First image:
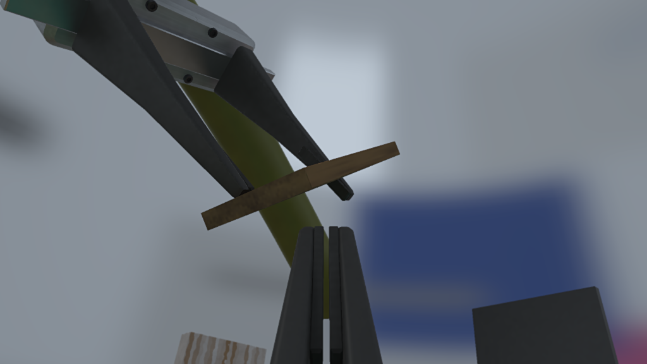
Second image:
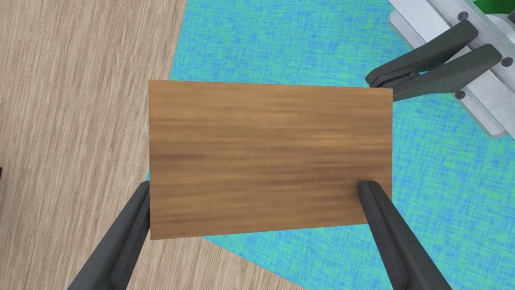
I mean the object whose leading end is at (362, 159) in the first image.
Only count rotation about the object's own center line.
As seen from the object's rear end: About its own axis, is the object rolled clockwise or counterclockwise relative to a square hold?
Clockwise

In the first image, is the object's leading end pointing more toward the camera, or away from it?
Toward

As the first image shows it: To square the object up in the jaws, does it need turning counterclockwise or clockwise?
Clockwise
